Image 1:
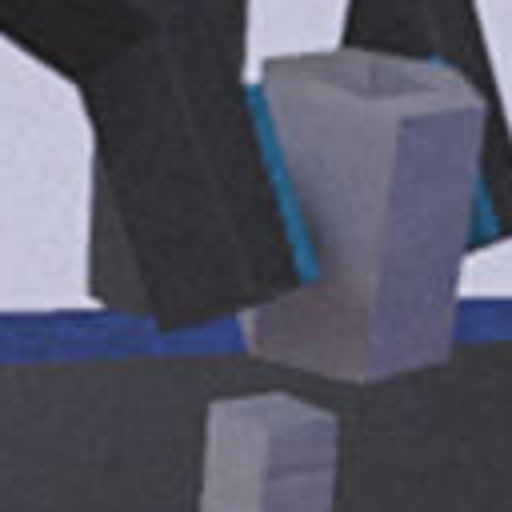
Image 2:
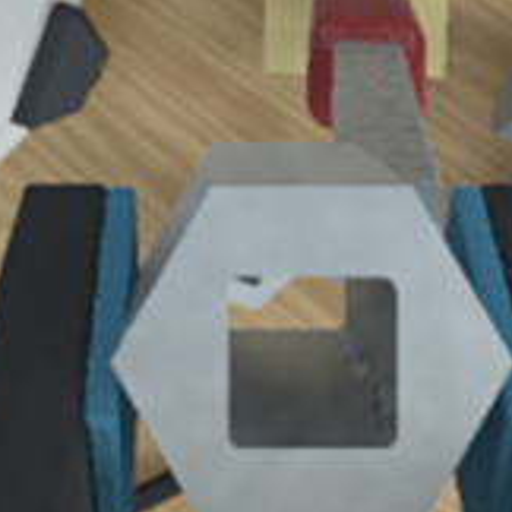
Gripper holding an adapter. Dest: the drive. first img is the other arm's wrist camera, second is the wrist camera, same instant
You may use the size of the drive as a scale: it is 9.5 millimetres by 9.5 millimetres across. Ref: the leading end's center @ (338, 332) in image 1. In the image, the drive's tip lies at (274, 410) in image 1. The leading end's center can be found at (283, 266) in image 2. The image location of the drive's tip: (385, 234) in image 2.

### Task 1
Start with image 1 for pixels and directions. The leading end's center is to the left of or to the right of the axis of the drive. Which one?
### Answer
right
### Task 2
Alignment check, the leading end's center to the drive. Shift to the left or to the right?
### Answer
left
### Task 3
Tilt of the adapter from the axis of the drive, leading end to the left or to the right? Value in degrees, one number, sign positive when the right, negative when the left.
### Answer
-2
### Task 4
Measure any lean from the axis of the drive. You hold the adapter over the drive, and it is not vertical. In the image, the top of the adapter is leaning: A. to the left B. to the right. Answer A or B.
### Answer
B
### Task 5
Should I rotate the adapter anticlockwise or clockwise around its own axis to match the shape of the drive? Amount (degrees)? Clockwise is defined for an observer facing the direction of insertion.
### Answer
1° clockwise
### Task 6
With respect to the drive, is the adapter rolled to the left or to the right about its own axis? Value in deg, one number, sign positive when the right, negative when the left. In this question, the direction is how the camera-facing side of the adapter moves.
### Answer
1
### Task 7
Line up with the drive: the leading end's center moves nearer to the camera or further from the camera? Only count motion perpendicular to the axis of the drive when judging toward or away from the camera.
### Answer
nearer
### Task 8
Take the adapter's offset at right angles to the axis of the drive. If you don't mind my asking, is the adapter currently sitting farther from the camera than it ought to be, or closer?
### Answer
farther
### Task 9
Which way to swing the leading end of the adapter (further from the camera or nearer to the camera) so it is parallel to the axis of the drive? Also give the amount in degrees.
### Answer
11° nearer
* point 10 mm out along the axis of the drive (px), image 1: (282, 311)
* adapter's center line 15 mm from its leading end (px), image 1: (356, 196)
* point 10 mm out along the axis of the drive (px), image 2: (391, 278)
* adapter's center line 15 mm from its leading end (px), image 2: (297, 311)
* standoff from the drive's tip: 7 mm
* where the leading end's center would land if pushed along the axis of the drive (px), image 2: (287, 237)
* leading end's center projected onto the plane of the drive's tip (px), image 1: (333, 399)
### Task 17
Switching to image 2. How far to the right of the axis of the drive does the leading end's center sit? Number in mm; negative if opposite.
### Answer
-8
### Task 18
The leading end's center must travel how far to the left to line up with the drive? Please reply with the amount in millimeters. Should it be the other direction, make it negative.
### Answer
-8
